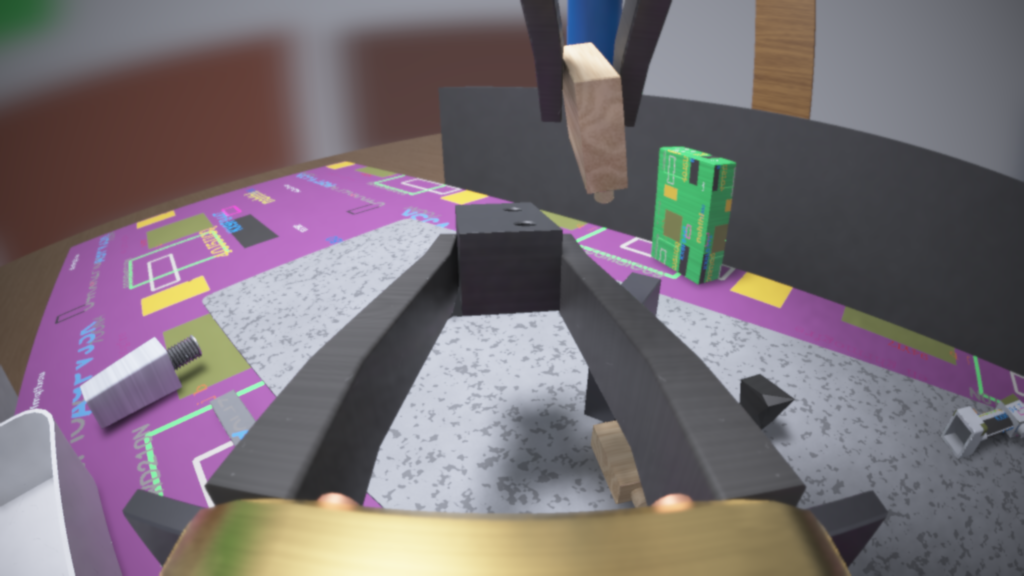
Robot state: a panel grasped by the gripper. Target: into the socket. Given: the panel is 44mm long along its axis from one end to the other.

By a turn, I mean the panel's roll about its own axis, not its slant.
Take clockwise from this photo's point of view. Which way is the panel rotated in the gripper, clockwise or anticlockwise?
Anticlockwise
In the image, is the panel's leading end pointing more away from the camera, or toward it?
Away
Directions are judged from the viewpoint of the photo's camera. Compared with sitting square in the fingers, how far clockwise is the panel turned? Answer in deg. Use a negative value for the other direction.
-8
